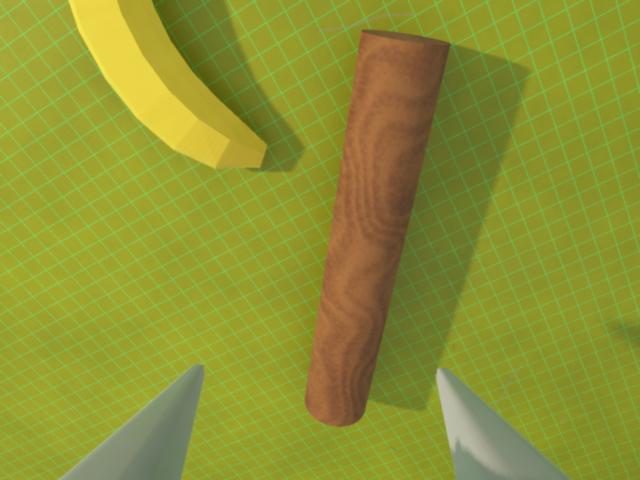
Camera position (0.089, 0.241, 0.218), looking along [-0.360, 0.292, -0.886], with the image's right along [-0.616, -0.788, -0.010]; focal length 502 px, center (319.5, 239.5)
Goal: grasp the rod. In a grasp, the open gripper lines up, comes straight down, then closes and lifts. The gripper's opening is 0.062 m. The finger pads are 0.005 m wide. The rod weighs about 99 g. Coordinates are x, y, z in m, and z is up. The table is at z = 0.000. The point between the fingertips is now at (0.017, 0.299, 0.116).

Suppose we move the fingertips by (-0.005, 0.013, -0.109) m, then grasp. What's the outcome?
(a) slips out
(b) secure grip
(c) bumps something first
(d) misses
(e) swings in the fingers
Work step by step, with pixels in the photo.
Open fingertips: (241, 228) and (373, 229)
Their height above the table: 0.007 m
Way in: a finger hits the rod at (378, 254).
Answer: c
